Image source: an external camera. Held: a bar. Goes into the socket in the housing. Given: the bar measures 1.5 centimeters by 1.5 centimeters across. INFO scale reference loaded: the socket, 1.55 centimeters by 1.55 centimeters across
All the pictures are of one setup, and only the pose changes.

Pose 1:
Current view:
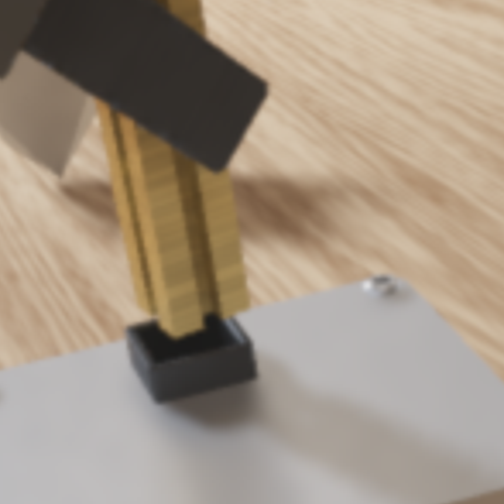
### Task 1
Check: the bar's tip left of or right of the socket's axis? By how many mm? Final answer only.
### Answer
right, 1.9 mm

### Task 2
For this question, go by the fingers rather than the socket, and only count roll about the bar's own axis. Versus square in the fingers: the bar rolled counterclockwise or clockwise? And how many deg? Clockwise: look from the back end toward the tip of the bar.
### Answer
clockwise, 2 degrees

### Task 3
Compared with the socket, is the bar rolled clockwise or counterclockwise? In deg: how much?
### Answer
counterclockwise, 11 degrees

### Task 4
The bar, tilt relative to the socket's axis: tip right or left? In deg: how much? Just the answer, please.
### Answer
right, 1 degree

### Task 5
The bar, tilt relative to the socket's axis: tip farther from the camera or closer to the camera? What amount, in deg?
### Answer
farther, 2 degrees
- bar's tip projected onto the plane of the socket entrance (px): [198, 334]

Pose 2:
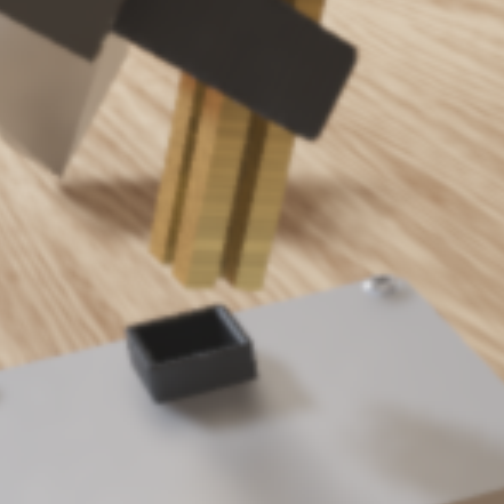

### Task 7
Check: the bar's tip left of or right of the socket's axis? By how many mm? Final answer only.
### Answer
right, 4.8 mm

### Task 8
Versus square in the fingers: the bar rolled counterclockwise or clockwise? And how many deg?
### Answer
counterclockwise, 1 degree

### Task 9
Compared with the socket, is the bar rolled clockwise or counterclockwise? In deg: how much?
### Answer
counterclockwise, 10 degrees

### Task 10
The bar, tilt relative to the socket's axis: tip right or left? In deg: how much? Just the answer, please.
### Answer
left, 20 degrees

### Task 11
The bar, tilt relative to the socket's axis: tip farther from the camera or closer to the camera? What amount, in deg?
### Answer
closer, 2 degrees
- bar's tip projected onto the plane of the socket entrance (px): [214, 328]

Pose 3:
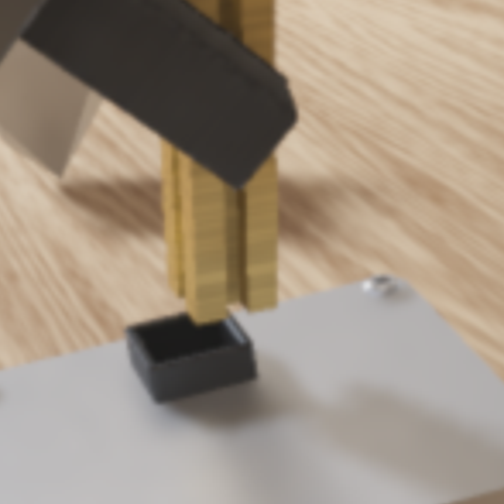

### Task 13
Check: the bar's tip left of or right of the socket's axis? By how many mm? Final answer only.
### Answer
right, 7.2 mm

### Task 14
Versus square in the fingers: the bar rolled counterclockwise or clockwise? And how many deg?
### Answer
counterclockwise, 12 degrees

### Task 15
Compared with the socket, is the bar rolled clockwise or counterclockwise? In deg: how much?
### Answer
counterclockwise, 4 degrees

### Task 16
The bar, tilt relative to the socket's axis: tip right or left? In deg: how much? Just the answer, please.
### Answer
left, 7 degrees

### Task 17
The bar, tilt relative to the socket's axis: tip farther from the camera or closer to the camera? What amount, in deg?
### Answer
farther, 3 degrees
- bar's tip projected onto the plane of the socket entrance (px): [226, 325]

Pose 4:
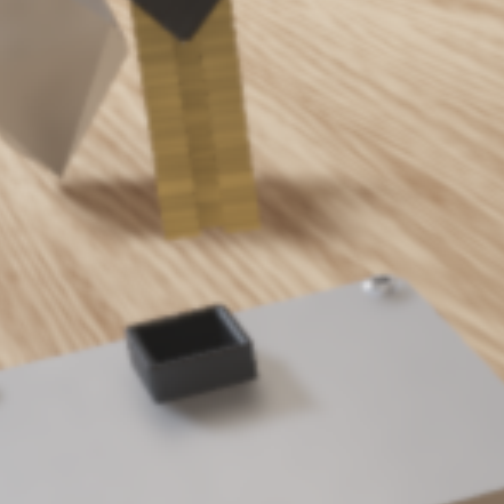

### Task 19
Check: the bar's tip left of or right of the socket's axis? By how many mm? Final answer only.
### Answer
right, 7.0 mm

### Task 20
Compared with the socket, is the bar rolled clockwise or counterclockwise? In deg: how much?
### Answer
clockwise, 13 degrees

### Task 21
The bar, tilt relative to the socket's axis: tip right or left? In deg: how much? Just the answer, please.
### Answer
left, 1 degree

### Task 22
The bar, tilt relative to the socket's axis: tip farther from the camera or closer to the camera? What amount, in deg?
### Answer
closer, 7 degrees
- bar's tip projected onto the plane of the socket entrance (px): [235, 377]
